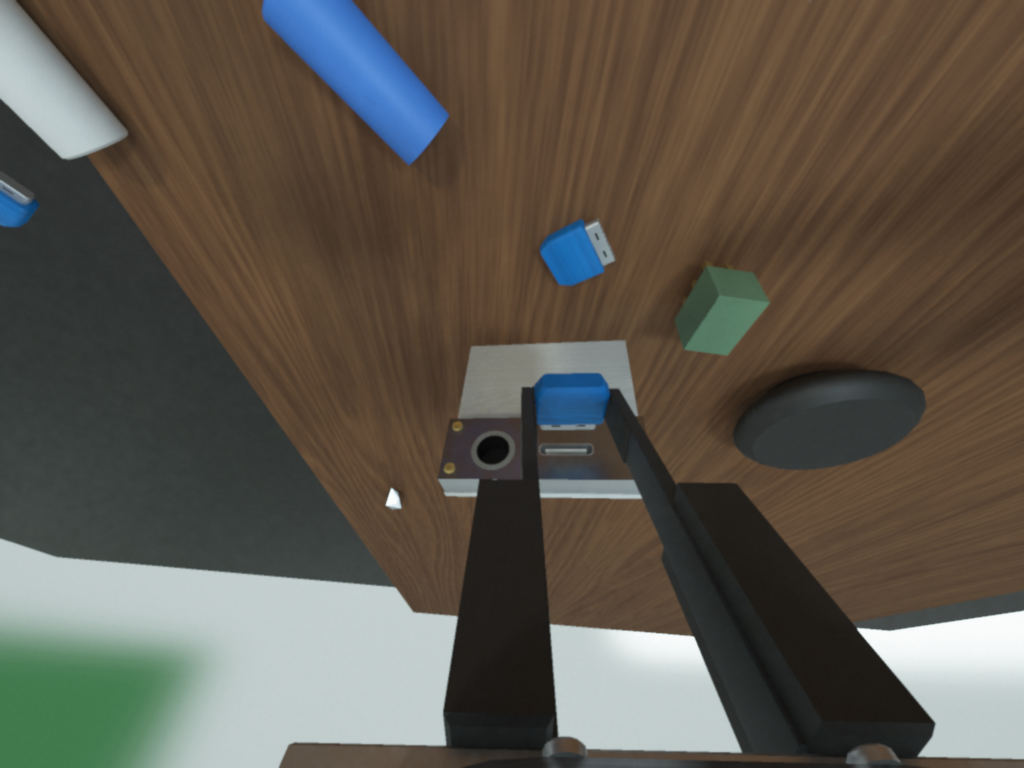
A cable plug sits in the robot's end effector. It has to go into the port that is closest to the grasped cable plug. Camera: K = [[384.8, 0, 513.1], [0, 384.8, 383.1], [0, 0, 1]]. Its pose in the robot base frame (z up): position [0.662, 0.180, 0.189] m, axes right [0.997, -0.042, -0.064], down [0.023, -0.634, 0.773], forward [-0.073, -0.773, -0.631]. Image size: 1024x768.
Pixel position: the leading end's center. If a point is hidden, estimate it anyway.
[567, 425]
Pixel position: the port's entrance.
[565, 449]
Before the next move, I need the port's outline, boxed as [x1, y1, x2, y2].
[540, 444, 592, 454]
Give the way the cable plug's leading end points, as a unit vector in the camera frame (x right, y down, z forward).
[0.04, 0.65, 0.76]
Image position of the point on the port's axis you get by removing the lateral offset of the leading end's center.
[565, 428]
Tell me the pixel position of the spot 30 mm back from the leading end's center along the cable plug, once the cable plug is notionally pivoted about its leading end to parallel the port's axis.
[566, 384]
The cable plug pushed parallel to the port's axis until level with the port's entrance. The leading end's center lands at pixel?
[567, 446]
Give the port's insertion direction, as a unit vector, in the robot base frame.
[0.08, -1.00, 0.00]
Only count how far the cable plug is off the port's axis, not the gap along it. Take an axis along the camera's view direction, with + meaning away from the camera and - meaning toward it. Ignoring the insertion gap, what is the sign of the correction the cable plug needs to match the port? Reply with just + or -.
-
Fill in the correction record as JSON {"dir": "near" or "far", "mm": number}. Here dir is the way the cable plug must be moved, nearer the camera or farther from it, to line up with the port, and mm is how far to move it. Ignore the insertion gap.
{"dir": "near", "mm": 2}
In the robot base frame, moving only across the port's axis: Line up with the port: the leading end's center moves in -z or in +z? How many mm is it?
+z, 2 mm
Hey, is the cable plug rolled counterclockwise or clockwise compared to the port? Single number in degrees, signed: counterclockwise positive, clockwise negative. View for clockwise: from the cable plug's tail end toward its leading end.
3
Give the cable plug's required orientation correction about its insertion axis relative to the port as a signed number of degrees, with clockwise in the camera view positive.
3°
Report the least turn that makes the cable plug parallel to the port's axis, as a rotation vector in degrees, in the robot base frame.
[1, 0, 4]
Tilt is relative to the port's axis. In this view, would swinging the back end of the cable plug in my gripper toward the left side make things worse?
No
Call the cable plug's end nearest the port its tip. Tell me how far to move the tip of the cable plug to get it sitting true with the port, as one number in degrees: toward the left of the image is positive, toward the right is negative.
-4°
